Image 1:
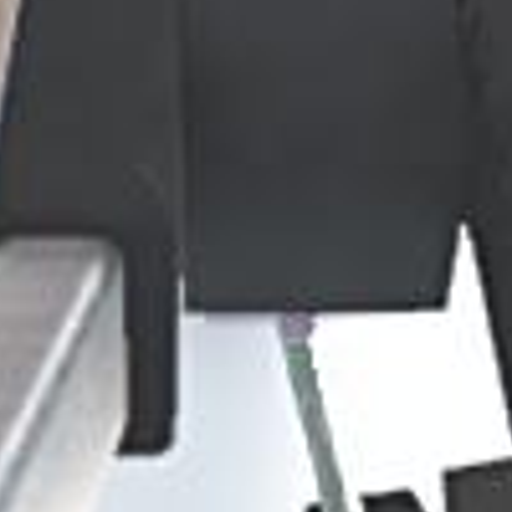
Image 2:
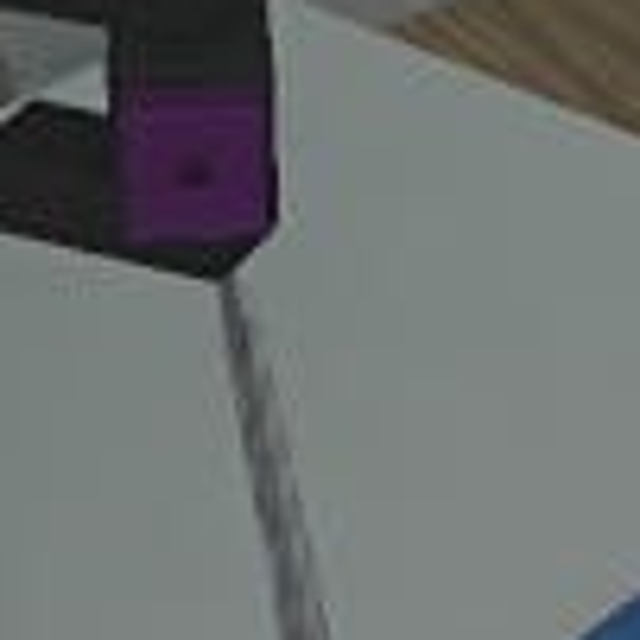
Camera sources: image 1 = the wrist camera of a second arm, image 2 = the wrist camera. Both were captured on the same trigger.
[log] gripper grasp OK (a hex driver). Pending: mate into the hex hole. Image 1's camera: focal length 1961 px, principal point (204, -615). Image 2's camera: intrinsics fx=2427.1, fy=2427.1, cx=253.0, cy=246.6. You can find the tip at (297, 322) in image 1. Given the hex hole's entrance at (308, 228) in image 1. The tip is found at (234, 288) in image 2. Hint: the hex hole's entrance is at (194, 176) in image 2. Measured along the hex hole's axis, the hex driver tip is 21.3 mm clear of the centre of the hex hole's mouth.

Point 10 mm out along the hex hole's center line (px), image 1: (303, 295)
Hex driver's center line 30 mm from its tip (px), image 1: (329, 457)
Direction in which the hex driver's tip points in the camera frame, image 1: [-0.13, -0.72, -0.68]
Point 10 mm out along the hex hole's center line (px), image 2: (196, 227)
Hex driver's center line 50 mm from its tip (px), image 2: (291, 573)
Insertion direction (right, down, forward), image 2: [-0.04, -0.51, 0.86]
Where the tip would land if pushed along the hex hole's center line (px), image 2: (226, 175)
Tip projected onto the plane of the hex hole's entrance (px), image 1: (306, 184)

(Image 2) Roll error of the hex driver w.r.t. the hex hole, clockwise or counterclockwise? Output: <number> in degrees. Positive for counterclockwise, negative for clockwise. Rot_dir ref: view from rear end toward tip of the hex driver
-1.0

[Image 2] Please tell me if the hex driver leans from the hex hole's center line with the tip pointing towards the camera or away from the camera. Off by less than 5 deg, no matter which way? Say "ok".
Away

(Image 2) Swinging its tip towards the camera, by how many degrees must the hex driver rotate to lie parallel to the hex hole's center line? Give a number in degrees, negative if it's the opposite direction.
7.2

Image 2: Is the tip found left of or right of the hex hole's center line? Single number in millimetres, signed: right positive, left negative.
3

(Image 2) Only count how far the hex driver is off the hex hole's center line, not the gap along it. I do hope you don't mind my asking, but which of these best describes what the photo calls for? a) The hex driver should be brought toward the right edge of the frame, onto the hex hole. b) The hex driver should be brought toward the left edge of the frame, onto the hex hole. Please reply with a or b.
b

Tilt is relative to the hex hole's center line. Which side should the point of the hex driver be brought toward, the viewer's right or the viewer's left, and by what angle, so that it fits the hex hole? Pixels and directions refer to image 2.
The viewer's right, 3.1°

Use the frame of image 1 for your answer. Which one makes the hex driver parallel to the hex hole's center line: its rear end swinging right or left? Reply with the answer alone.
Left

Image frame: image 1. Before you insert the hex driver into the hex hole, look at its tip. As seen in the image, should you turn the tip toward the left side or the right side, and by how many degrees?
The right side, 6.9 degrees
